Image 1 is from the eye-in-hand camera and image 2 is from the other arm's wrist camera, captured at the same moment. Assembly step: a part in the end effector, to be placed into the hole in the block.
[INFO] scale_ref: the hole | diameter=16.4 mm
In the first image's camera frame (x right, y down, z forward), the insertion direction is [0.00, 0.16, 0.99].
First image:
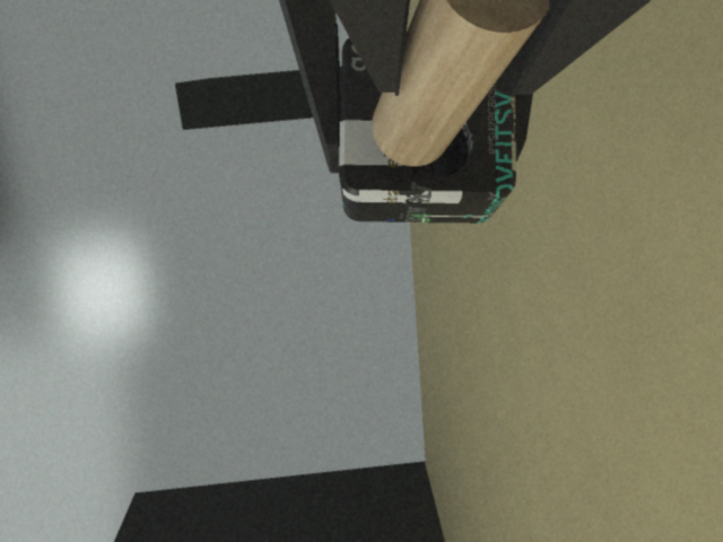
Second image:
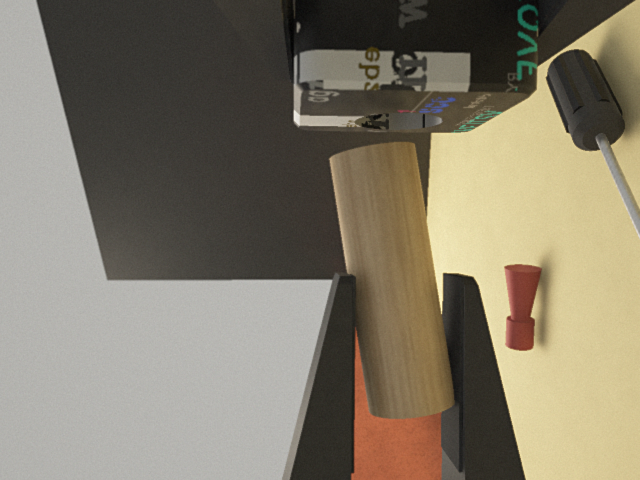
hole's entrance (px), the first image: [433, 141]
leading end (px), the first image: [411, 128]
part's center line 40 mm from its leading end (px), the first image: [477, 9]
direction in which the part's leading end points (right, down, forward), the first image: [-0.16, 0.20, 0.97]
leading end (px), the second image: [371, 152]
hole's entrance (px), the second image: [398, 122]
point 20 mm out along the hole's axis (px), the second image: [396, 228]
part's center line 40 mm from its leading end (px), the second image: [405, 365]
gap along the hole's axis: 5.8 mm
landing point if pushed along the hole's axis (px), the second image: [372, 121]
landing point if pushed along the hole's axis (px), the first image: [409, 138]
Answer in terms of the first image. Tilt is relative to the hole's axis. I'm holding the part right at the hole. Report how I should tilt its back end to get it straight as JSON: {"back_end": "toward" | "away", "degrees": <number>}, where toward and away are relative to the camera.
{"back_end": "toward", "degrees": 5}
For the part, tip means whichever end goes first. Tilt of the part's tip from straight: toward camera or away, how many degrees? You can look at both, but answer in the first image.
Toward, 5°
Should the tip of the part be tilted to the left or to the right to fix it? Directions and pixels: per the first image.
The tip should be tilted to the right.
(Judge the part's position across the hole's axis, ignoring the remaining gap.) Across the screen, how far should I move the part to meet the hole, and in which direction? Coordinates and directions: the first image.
4.9 mm to the right
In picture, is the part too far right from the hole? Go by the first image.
No
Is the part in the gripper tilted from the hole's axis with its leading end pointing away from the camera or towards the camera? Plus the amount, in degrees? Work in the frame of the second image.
away, 1°
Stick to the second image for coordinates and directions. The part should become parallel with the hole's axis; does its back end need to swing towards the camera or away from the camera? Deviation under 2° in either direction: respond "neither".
neither
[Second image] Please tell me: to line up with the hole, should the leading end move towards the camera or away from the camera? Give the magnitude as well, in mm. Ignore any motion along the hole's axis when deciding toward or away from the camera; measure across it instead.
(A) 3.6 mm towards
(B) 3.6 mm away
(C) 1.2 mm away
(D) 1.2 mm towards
C
